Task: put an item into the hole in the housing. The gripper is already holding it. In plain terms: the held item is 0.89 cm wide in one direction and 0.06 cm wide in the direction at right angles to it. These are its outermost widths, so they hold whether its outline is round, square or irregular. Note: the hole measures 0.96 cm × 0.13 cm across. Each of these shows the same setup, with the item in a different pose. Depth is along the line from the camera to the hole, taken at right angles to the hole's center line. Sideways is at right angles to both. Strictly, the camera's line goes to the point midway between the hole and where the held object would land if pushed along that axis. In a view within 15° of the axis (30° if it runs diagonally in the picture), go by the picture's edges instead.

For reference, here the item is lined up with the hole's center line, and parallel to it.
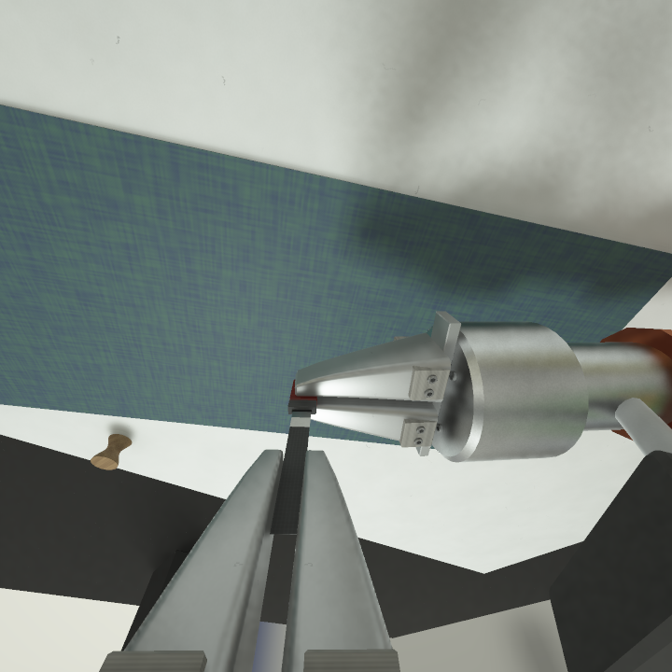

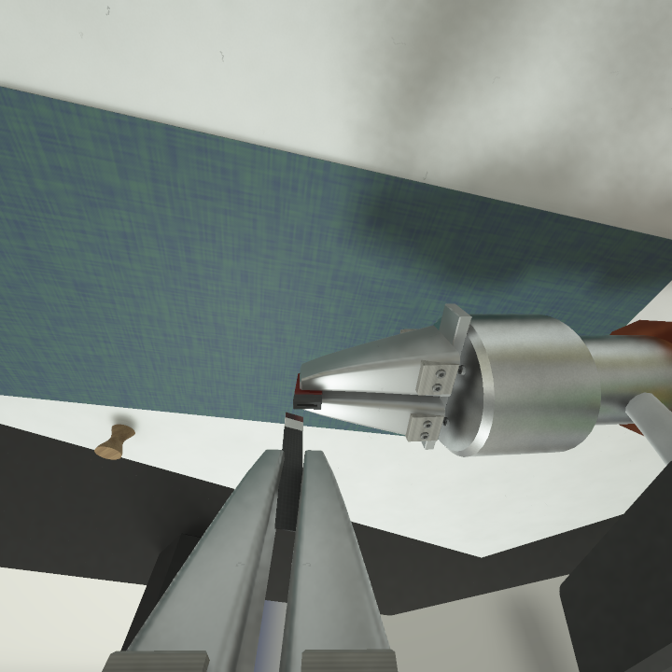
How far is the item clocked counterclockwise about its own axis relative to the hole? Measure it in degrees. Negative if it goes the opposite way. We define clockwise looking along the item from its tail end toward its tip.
-22
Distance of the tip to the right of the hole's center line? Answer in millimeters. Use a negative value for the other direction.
-5.5
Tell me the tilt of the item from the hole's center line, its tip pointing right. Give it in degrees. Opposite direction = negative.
-4
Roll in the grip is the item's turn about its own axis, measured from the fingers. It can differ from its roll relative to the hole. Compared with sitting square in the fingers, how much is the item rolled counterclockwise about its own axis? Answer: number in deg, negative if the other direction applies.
-22
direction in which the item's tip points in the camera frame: [-0.11, -0.38, 0.92]

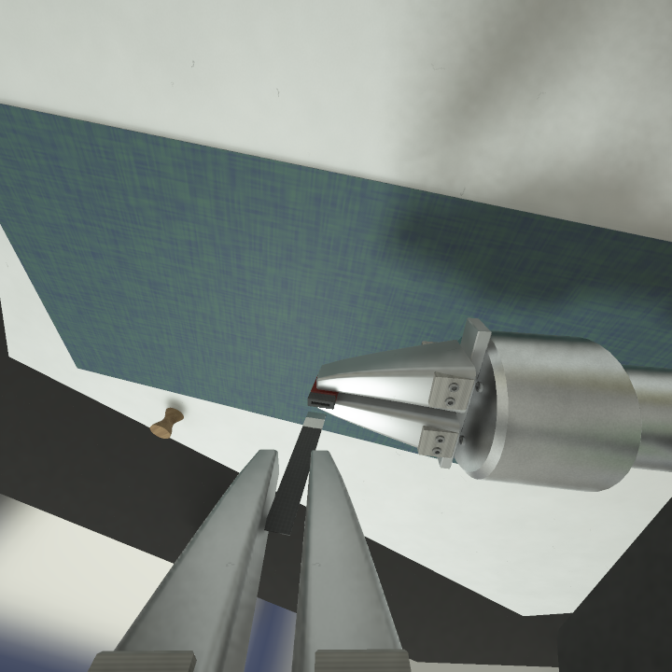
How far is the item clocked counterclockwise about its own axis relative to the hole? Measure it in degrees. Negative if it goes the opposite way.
0
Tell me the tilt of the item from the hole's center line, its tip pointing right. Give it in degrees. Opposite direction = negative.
0
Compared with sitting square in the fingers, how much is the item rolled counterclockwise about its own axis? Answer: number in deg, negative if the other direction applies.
0
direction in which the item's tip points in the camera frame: [0.17, -0.42, 0.89]

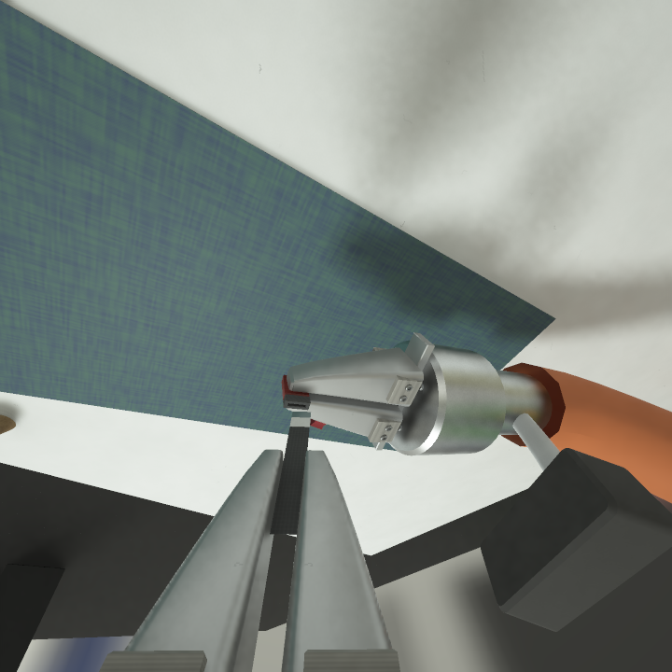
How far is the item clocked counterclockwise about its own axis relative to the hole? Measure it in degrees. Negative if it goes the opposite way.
15
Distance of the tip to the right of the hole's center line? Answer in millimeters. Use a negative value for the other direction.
1.8
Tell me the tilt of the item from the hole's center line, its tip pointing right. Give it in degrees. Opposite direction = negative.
11
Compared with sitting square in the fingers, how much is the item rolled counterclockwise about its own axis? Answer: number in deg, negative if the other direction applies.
0
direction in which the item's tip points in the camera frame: [-0.01, -0.43, 0.90]

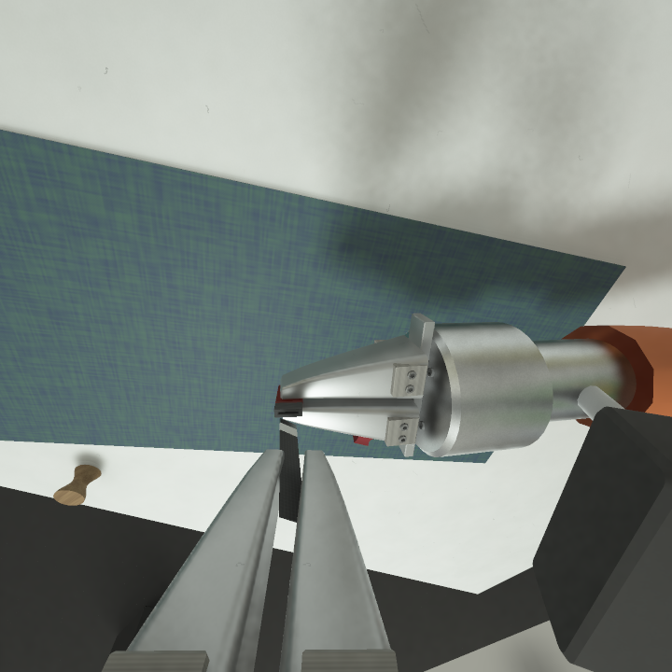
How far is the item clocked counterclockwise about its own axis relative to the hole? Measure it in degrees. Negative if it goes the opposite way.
-31
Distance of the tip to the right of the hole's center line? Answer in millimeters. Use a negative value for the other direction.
0.4
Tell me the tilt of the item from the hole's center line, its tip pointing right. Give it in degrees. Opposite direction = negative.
-5
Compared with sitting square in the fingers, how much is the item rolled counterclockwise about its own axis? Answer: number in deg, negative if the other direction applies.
-30
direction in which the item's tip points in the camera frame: [-0.19, -0.25, 0.95]

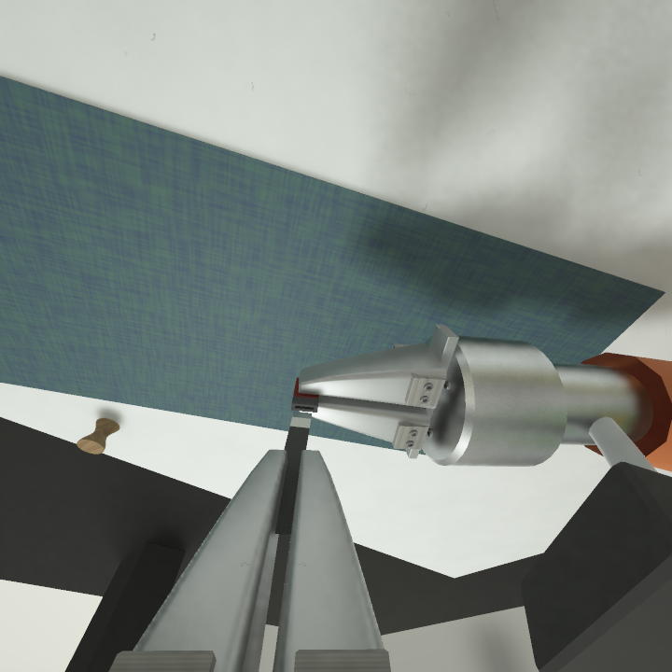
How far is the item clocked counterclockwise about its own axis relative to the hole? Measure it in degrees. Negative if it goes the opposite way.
1
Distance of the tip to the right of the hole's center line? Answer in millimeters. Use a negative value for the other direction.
-0.6
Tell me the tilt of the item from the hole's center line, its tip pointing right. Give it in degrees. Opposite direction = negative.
3
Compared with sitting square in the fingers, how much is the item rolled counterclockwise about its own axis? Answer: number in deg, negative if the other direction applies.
-4
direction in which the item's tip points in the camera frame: [0.03, -0.42, 0.91]

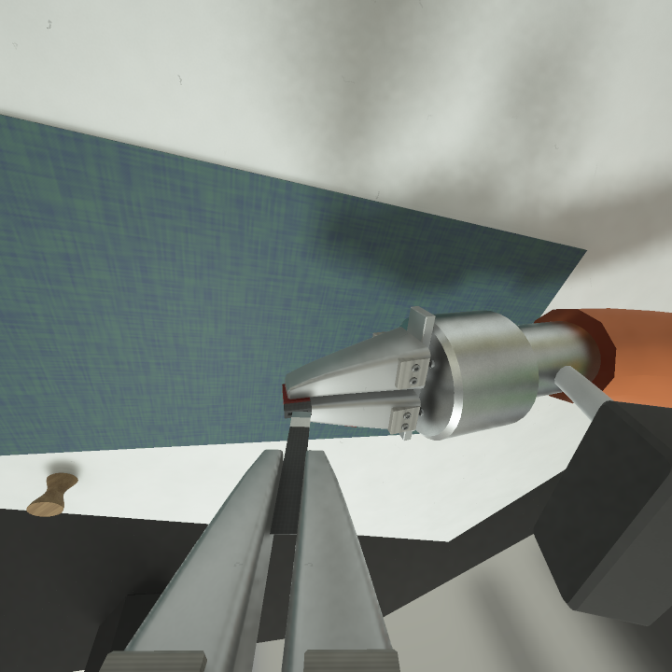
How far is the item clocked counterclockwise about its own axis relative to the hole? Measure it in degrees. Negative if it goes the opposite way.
0
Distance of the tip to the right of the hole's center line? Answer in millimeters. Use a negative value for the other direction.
1.8
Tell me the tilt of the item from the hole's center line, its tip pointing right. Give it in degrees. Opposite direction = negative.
12
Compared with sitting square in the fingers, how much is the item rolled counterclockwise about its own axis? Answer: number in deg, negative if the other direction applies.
0
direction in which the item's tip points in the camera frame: [-0.01, -0.43, 0.90]

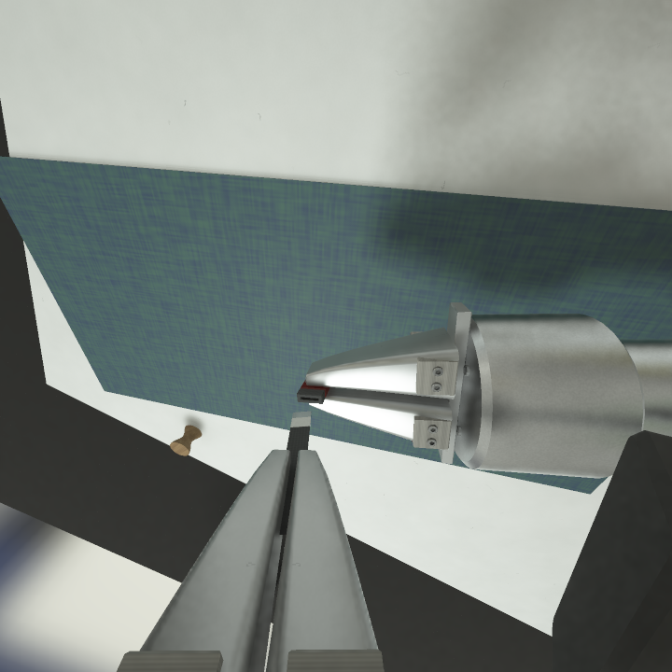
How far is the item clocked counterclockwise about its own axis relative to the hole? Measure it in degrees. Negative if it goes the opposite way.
1
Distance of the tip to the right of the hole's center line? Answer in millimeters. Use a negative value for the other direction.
0.0
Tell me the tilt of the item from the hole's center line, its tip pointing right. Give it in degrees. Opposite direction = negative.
-14
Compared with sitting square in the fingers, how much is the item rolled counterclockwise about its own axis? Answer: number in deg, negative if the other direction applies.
7
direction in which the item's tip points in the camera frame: [-0.01, -0.43, 0.90]
